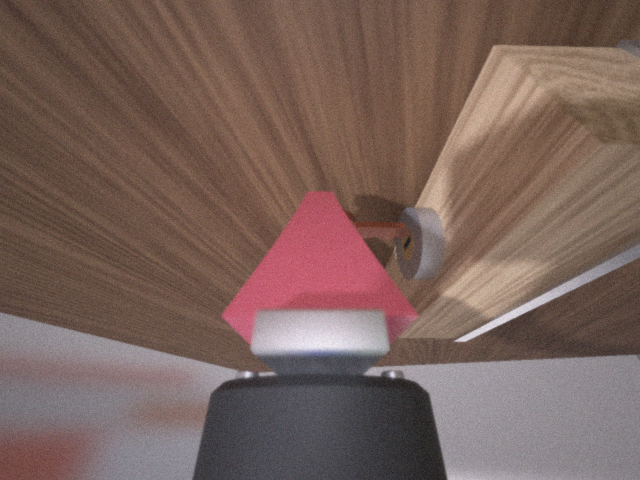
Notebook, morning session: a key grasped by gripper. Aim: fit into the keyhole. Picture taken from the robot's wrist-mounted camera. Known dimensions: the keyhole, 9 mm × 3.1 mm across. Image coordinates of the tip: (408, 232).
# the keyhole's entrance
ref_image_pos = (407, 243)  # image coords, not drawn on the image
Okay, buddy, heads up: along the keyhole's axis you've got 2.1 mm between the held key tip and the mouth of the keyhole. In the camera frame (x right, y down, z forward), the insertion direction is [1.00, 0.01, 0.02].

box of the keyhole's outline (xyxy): [403, 234, 411, 251]
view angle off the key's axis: 68 degrees
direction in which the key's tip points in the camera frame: [1.00, 0.03, 0.04]
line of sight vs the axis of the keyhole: 70 degrees
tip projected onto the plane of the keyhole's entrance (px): (413, 232)
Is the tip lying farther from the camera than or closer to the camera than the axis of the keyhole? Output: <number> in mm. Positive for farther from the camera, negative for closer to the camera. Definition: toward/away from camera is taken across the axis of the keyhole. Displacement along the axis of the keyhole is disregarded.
-7
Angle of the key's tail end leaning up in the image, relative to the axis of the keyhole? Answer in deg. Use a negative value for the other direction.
1
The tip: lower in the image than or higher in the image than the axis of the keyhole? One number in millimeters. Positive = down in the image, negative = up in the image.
-5
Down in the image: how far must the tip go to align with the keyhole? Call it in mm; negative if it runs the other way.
5
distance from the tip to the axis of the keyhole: 8 mm
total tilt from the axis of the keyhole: 2 degrees
